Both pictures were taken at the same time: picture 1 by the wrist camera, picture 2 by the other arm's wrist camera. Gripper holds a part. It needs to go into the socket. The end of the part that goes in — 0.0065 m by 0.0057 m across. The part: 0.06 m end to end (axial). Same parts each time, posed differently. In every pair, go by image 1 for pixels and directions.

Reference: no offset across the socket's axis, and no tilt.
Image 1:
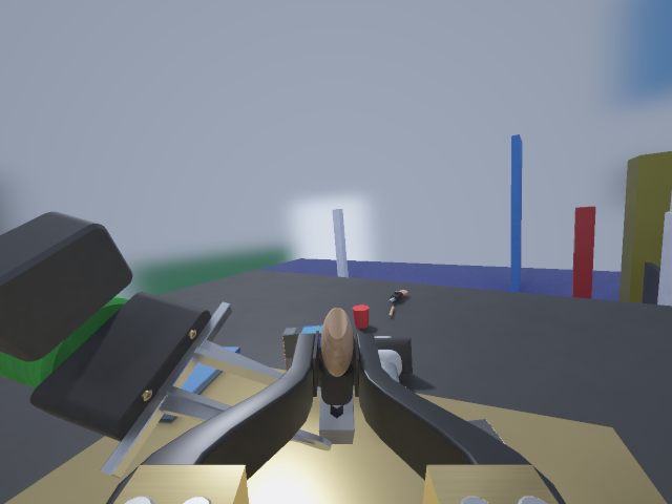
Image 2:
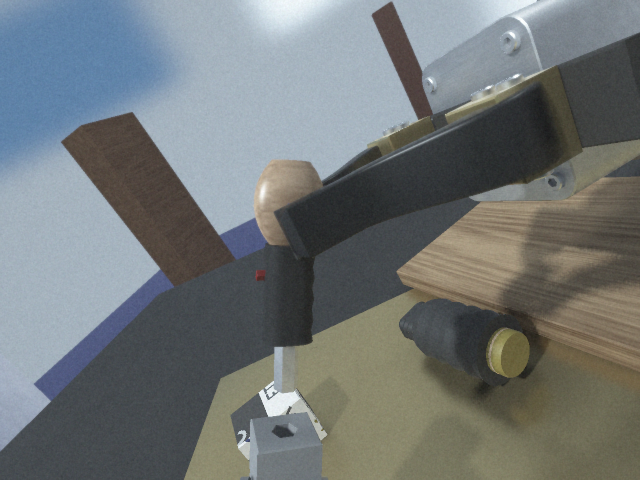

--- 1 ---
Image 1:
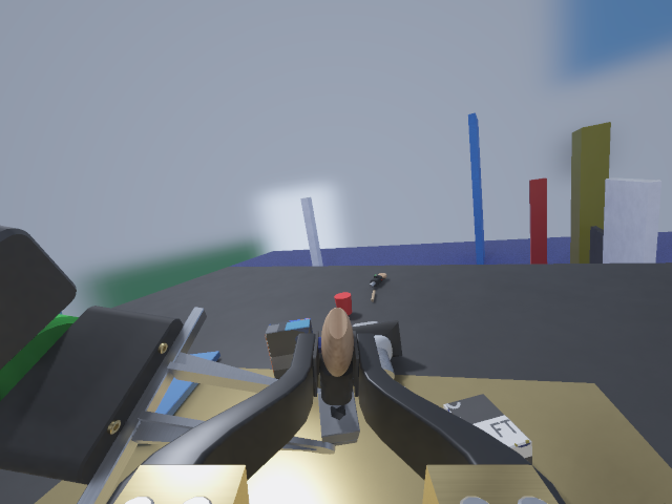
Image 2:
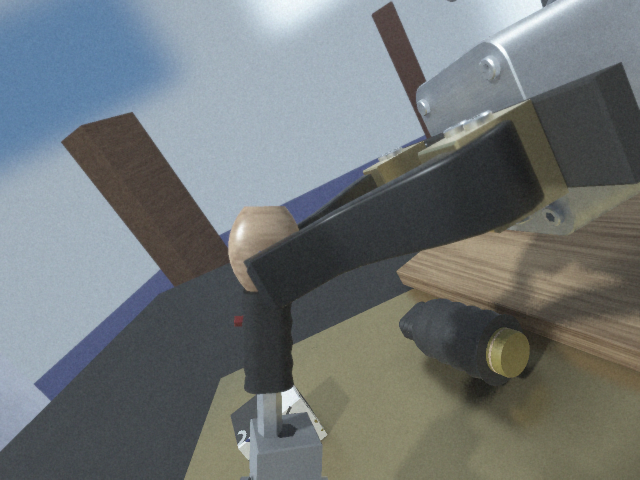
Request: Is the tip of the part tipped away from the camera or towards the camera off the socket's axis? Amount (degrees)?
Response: 2.5° towards
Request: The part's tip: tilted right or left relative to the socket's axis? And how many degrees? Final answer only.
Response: 0.2° right
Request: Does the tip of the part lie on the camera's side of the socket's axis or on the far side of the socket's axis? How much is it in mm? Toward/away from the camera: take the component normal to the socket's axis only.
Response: 3.9 mm to the far side
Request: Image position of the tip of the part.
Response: (336, 400)
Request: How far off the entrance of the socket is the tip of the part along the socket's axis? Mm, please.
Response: 0.3 mm

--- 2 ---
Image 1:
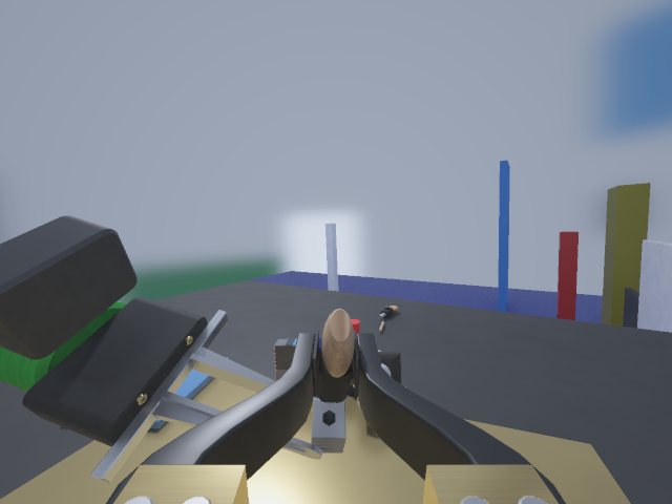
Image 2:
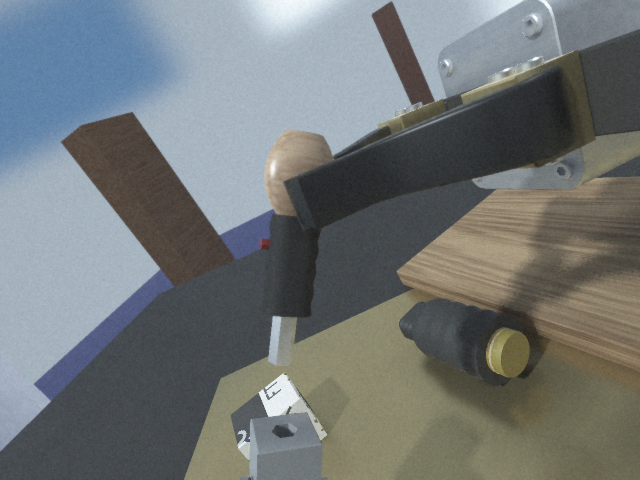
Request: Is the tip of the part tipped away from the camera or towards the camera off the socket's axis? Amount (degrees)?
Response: 4.9° away
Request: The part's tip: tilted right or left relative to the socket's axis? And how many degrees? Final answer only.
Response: 0.8° left
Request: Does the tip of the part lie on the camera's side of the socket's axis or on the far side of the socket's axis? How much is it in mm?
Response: 1.7 mm to the far side
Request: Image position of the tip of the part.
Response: (330, 396)
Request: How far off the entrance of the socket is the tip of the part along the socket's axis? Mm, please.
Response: 19.3 mm

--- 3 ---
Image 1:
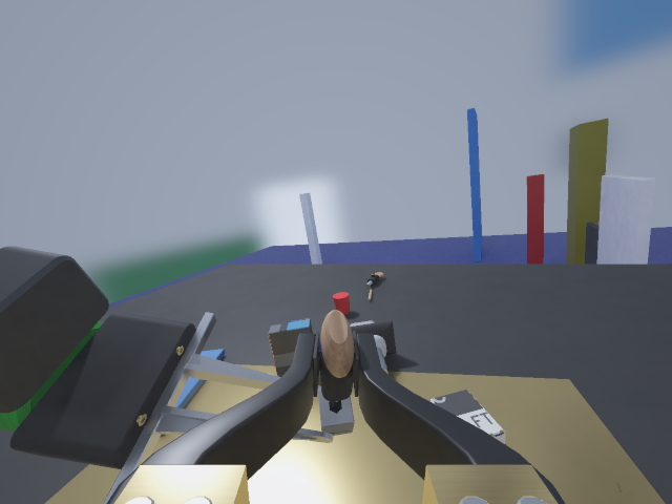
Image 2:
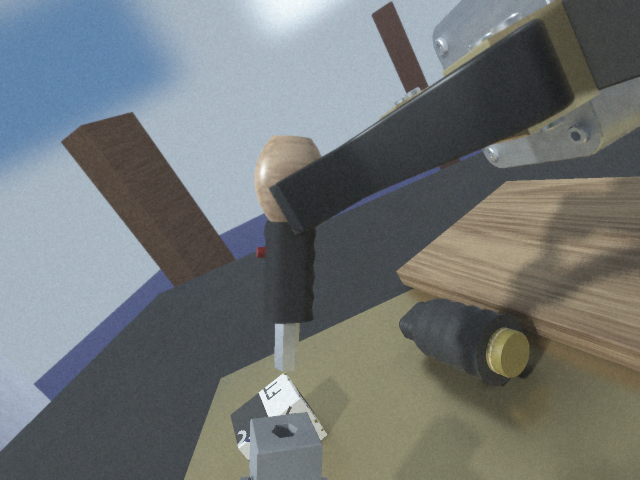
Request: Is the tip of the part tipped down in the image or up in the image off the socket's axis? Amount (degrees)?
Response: 0.0°
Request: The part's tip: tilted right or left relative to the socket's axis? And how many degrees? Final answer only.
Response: 0.0°
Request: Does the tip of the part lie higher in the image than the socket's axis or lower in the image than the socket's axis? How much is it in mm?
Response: 0.1 mm lower
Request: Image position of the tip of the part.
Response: (335, 394)
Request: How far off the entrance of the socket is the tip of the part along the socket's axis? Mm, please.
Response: 17.7 mm
